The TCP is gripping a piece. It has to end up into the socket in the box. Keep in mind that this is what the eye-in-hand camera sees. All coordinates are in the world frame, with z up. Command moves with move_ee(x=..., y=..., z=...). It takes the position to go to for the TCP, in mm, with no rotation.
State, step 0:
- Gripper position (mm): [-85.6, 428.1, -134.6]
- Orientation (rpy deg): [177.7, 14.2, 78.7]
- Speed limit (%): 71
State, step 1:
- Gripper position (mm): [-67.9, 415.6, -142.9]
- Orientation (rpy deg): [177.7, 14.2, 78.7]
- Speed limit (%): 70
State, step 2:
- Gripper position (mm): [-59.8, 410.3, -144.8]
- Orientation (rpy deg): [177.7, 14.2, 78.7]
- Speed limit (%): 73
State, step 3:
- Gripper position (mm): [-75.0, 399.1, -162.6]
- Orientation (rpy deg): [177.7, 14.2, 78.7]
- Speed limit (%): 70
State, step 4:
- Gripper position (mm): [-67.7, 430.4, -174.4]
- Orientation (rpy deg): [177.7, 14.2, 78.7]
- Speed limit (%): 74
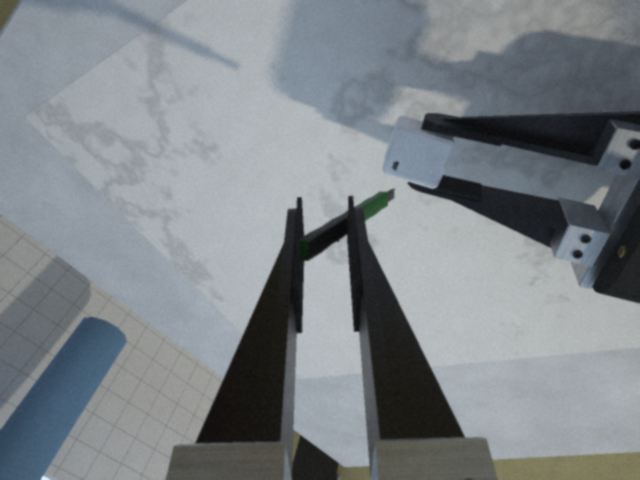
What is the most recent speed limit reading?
74%

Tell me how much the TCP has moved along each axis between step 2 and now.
[-7.9, 20.1, -29.6]
